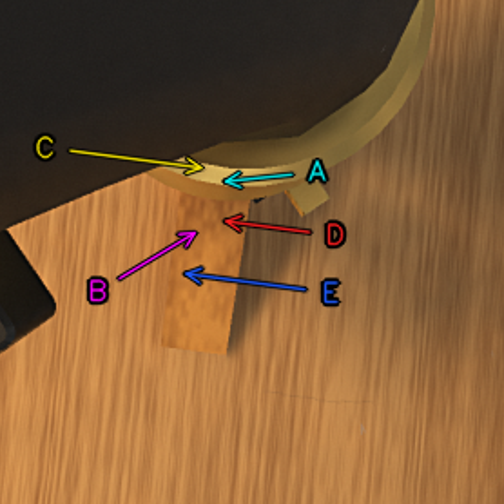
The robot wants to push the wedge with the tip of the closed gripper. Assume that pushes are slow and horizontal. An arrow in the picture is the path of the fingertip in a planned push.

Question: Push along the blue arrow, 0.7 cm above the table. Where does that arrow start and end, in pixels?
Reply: From (305, 289) to (186, 273)

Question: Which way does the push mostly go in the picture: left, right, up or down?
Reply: left

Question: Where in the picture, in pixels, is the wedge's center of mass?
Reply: (210, 220)

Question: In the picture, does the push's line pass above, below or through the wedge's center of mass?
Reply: Below it

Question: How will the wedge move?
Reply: It slides, and turns clockwise by about 35° (seen from above).
